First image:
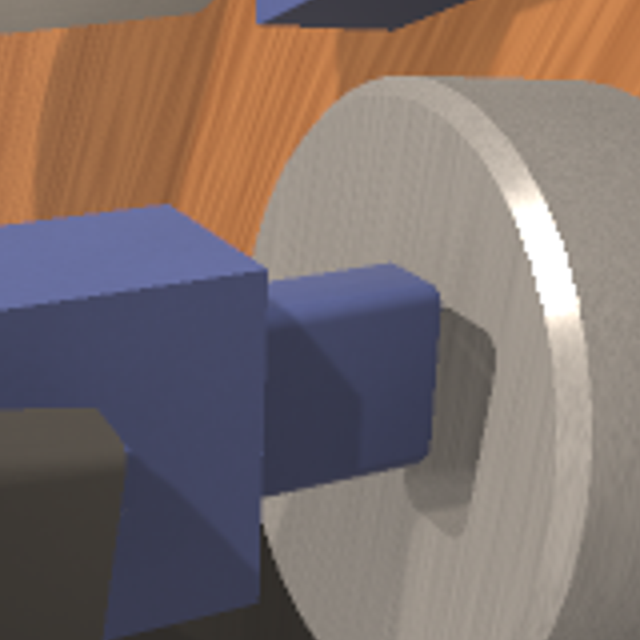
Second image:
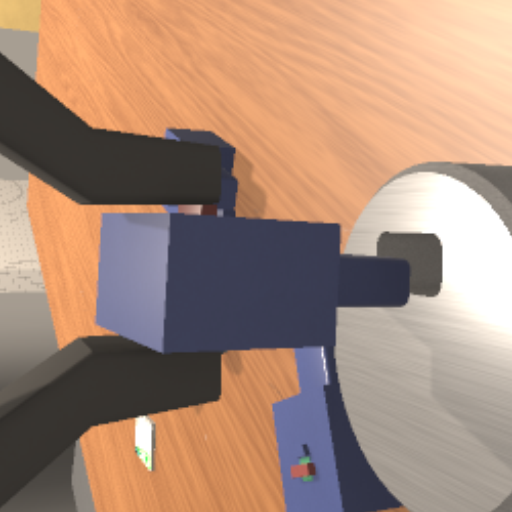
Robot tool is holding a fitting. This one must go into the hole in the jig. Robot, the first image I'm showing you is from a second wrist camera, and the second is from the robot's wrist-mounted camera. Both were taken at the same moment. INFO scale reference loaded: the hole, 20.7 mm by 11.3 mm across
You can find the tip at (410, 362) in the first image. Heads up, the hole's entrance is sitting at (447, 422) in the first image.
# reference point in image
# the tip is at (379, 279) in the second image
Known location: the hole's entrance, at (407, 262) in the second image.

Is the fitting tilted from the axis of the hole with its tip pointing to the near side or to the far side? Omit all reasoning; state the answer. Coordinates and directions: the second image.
far side
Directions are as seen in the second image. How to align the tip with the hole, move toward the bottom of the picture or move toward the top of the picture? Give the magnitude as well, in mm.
up, 3.0 mm
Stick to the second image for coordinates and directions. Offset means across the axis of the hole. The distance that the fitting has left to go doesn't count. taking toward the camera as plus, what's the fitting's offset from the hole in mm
-5.1 mm
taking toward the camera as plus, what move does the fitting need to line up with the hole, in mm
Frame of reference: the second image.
+5.1 mm
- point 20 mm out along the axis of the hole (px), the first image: (255, 437)
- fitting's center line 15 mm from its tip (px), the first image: (268, 389)
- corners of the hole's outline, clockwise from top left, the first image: (433, 298), (501, 340), (462, 549), (400, 495)
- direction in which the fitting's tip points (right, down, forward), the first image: [0.91, -0.16, 0.38]
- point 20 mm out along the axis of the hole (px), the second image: (311, 264)
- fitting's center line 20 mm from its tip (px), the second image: (290, 277)
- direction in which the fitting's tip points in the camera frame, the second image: [0.86, 0.06, 0.51]
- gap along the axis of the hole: 2.9 mm
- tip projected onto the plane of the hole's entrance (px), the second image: (392, 279)
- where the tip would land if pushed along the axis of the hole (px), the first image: (436, 361)
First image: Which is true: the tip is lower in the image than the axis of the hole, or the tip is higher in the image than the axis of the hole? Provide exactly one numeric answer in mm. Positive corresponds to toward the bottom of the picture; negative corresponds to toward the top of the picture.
-5.8
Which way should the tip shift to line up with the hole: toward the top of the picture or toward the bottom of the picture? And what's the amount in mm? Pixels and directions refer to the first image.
down, 5.8 mm
